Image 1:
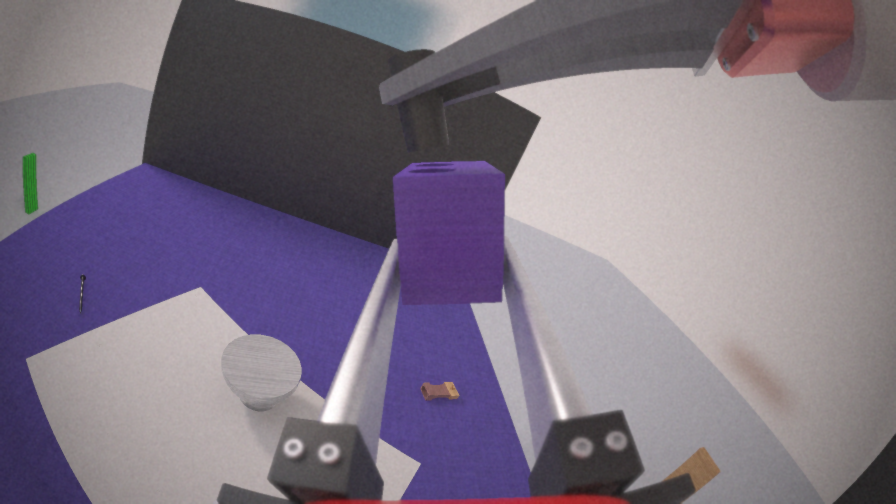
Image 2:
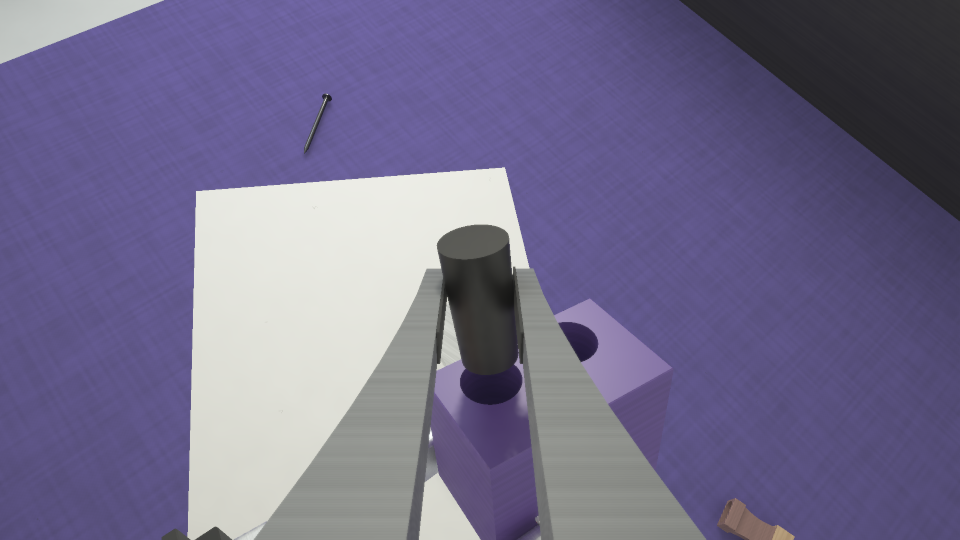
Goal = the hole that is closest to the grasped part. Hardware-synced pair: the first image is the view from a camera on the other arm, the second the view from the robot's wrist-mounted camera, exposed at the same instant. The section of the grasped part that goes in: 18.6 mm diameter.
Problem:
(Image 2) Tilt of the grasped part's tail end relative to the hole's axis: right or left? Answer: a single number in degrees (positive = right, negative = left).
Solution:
-3
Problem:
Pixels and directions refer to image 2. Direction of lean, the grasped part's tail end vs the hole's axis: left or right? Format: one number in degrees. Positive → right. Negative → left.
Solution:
-3
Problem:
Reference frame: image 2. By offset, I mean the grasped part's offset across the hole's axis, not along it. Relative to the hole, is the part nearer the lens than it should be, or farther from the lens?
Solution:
Farther
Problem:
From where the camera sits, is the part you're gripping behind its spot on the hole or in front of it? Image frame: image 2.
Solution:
Behind
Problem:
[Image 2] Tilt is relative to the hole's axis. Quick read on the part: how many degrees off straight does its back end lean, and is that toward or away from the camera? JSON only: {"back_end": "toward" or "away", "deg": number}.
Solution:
{"back_end": "away", "deg": 8}
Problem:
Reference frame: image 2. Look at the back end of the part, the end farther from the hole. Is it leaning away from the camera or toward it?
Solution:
Away
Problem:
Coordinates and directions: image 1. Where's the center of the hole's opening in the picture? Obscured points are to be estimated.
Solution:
(431, 170)
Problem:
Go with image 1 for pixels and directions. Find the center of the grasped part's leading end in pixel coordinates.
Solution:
(428, 148)
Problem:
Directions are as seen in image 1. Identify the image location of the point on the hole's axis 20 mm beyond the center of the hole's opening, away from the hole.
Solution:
(430, 121)
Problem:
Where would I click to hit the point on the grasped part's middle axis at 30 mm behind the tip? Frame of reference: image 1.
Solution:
(415, 78)
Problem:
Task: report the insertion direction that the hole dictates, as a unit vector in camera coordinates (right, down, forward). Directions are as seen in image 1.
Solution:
[0.03, 0.95, 0.31]
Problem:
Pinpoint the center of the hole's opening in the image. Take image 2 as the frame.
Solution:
(491, 380)
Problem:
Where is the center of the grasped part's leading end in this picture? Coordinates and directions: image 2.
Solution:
(489, 356)
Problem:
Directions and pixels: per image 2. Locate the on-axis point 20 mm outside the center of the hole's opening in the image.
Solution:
(487, 332)
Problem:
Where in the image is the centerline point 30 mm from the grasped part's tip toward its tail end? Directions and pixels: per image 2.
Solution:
(477, 270)
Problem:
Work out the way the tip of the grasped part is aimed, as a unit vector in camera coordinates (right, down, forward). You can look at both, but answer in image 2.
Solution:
[0.13, 0.86, 0.50]
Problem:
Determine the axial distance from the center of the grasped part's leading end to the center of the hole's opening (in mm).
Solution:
9.0 mm
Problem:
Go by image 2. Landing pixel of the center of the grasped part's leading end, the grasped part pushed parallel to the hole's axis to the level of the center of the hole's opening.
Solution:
(491, 377)
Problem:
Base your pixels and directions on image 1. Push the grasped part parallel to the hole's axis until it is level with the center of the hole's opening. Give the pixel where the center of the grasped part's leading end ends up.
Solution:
(429, 170)
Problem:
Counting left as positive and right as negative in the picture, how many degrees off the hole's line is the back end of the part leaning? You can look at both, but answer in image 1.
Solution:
8°
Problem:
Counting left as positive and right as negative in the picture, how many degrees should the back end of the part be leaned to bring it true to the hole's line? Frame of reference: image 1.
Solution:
-8°
